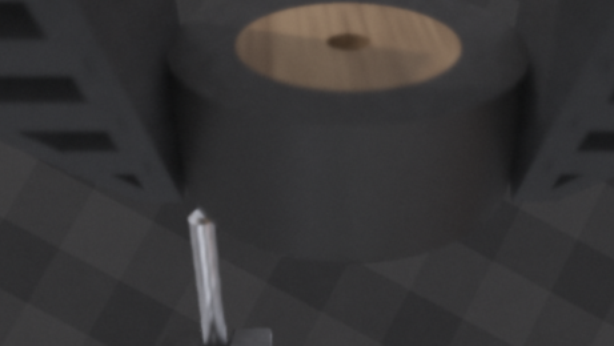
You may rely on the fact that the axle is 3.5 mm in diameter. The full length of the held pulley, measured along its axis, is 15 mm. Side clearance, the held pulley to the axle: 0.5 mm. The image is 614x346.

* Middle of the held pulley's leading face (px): (346, 171)
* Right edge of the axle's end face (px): (208, 213)
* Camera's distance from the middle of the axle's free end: 10.1 cm
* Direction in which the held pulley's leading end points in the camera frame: [-0.01, 0.76, 0.65]
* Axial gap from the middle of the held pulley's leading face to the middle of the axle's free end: 12.7 mm
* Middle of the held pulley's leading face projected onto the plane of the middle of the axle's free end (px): (343, 261)
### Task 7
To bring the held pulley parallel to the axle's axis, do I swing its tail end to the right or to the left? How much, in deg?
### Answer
Right, 1.4 degrees
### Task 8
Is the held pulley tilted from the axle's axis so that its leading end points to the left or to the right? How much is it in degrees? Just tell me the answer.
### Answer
Right, 1.4 degrees
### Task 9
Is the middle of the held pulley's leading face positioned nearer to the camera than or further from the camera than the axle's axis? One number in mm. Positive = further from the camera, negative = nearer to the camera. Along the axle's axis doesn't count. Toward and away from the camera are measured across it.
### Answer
-11.5
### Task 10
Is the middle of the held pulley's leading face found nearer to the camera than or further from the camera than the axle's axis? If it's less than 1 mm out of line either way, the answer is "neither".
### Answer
Nearer
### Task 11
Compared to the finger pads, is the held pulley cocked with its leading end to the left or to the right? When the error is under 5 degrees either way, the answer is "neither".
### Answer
neither
